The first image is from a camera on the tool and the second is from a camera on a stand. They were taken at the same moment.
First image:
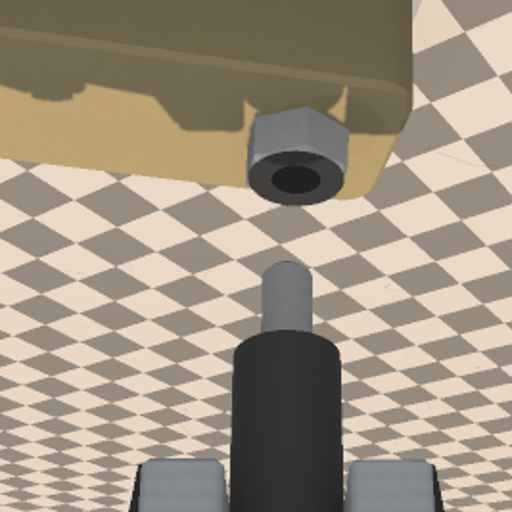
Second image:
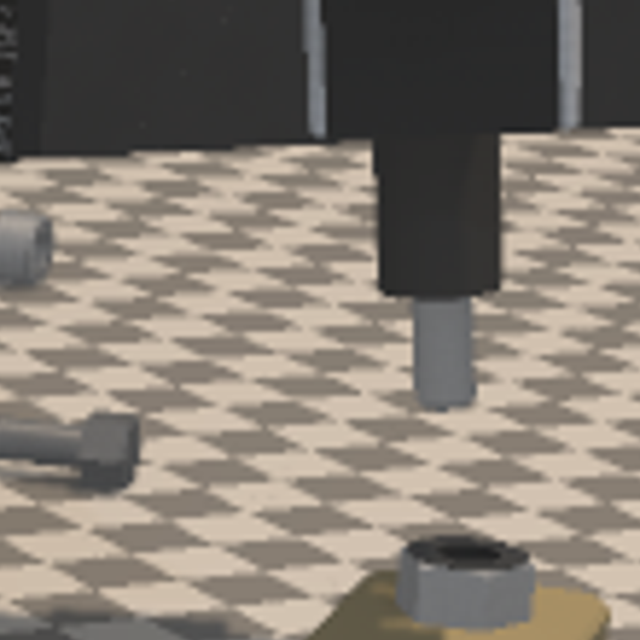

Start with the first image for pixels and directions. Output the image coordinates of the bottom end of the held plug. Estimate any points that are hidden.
(287, 271)
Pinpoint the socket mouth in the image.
(296, 179)
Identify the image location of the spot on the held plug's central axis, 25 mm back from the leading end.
(286, 480)
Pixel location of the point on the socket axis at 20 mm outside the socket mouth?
(292, 336)
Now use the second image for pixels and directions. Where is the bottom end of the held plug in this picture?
(445, 407)
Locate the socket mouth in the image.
(468, 553)
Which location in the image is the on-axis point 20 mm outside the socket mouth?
(485, 338)
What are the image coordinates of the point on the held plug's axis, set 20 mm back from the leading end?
(437, 188)
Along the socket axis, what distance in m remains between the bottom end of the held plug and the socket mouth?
0.014 m
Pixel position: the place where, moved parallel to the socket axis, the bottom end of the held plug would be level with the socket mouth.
(434, 553)
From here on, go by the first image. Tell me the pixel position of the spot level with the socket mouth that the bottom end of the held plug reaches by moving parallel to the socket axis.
(289, 164)
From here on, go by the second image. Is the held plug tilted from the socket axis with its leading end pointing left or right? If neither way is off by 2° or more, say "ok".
Right
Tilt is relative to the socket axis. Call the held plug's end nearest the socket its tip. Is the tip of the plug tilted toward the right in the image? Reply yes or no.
yes
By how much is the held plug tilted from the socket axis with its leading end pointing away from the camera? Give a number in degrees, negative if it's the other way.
-1
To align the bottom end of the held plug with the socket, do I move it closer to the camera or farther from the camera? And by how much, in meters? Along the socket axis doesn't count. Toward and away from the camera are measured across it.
Farther, 0.001 m
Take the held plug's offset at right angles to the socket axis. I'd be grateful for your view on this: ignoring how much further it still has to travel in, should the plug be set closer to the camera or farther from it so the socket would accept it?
farther
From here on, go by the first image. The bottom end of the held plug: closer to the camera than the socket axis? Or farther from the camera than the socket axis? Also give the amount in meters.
Closer, 0.003 m
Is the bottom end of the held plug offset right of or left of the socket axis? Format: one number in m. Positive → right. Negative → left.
-0.001
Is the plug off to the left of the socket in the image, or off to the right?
It's off to the left.
